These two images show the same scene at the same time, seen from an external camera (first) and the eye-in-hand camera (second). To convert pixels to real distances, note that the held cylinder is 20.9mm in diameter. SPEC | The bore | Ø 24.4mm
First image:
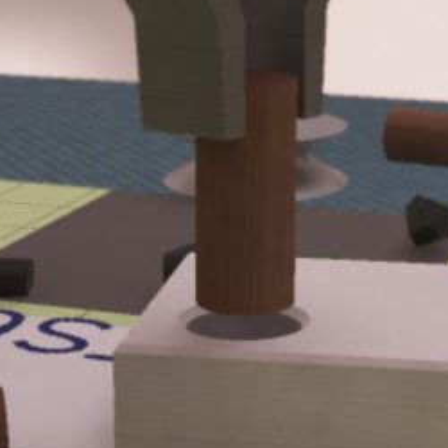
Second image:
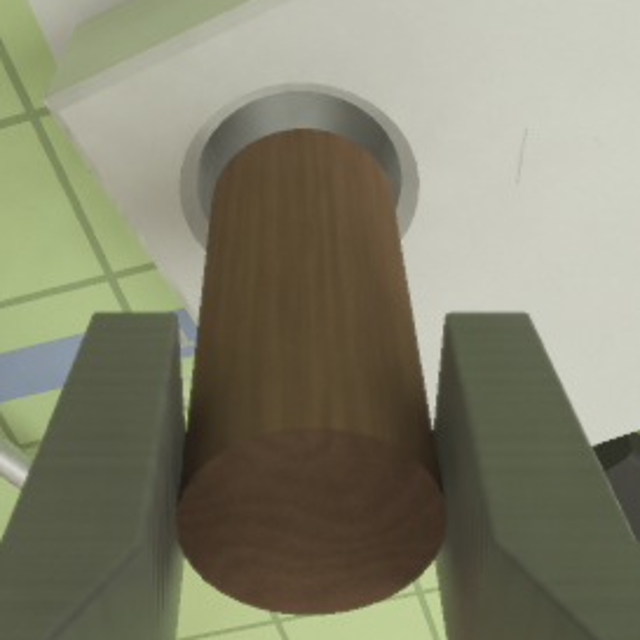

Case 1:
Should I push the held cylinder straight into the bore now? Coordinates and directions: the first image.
Yes. It's lined up and straight, so slide it straight in.
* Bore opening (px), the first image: x=244, y=318
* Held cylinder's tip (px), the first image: x=245, y=300
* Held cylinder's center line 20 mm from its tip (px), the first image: x=245, y=208
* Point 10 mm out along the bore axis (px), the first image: x=244, y=272
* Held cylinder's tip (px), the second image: x=302, y=210
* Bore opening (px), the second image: x=299, y=192
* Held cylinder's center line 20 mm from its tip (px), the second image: x=305, y=314
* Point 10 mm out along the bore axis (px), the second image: x=300, y=238
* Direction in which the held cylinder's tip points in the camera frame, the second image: [-0.01, -0.55, 0.84]
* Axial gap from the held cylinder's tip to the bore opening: 4 mm
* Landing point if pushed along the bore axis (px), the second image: x=302, y=193
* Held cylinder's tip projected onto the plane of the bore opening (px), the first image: x=245, y=318
